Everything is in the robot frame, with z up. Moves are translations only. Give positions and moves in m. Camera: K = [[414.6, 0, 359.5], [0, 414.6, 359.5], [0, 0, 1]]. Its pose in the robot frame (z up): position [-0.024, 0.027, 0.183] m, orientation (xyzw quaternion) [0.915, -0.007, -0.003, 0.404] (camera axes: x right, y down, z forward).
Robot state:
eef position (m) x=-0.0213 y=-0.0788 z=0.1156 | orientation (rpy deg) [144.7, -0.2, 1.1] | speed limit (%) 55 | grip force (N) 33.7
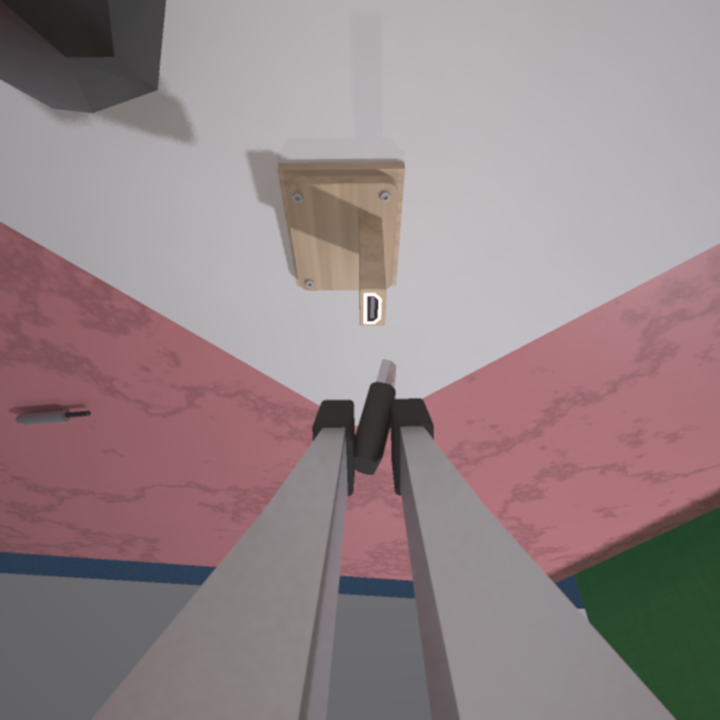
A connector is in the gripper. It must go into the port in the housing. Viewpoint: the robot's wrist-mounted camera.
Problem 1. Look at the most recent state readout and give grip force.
33.7 N
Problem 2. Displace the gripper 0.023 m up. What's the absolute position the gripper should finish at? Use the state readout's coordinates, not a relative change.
x=-0.0213 y=-0.0788 z=0.1386
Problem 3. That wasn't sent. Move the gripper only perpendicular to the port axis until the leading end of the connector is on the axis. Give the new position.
x=-0.0260 y=-0.0837 z=0.1152
